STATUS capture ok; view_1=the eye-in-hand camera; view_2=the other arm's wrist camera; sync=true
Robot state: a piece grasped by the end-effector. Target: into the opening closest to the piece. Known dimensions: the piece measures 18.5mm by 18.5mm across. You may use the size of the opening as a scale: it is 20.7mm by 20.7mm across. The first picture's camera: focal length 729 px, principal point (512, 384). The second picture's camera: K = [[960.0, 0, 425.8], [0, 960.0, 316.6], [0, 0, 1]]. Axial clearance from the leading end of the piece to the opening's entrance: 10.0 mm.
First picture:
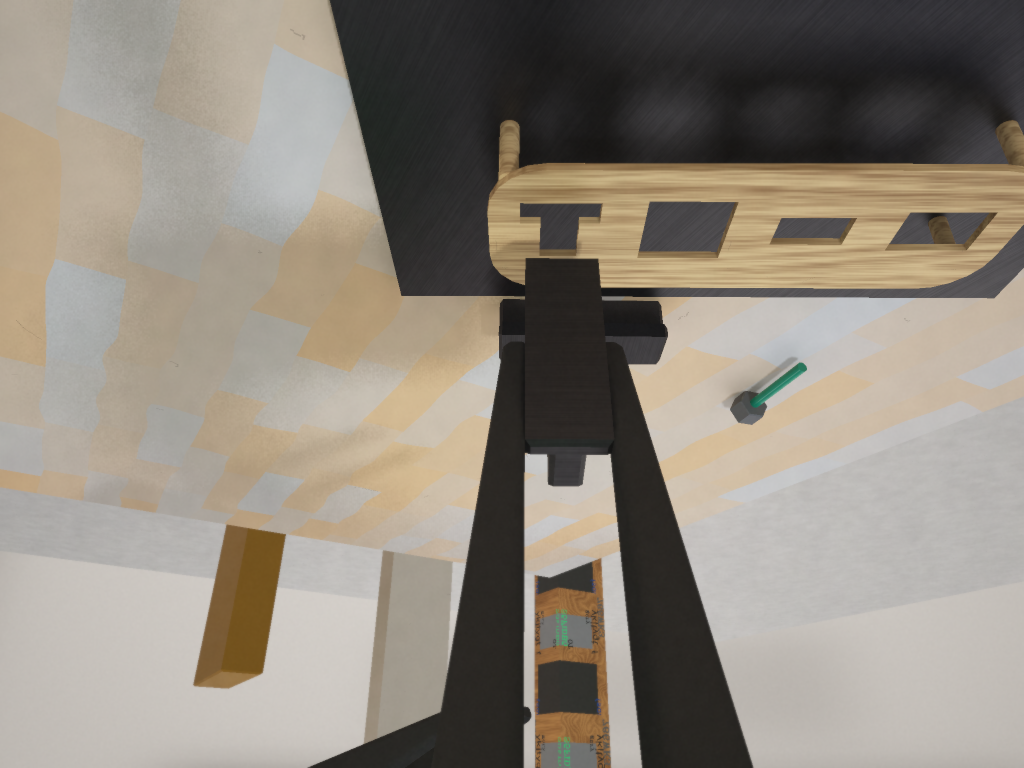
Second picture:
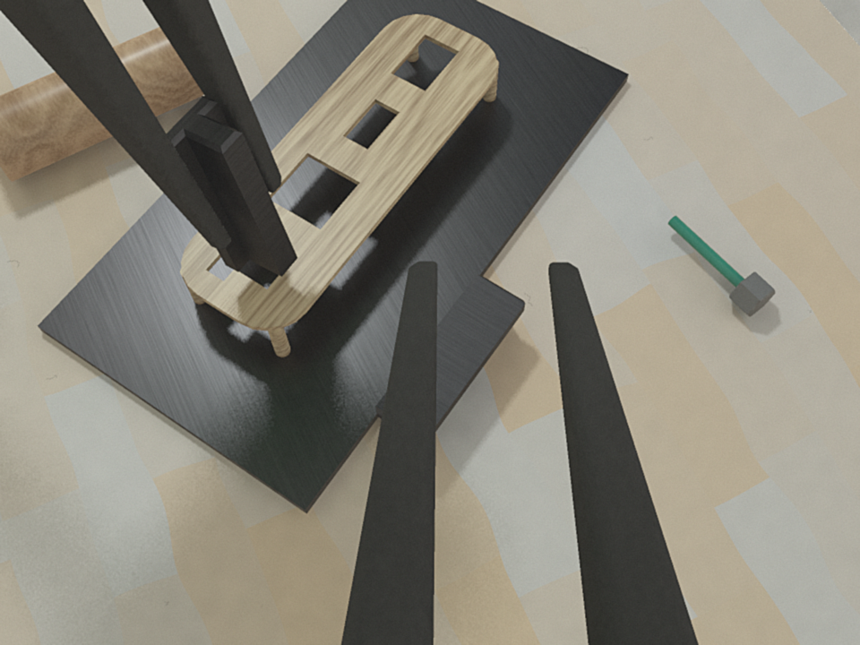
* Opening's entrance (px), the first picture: (559, 230)
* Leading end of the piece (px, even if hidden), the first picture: (560, 281)
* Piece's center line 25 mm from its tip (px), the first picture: (562, 353)
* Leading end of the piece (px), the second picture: (268, 257)
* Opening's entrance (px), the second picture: (251, 261)
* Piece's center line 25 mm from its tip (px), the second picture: (243, 207)
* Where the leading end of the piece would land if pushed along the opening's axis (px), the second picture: (273, 273)
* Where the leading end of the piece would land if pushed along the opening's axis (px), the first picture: (559, 251)

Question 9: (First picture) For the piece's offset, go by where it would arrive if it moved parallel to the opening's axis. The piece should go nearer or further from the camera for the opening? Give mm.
Nearer, 8.5 mm.

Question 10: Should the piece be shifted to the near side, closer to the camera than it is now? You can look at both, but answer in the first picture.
Yes

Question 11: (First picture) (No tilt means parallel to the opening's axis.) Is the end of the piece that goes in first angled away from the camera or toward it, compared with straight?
away

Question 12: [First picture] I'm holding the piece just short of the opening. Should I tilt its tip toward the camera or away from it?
Toward the camera.

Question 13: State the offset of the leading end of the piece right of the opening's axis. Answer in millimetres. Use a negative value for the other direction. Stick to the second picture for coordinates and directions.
5.3

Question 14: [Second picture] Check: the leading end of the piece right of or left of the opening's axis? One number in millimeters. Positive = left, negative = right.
-5.3
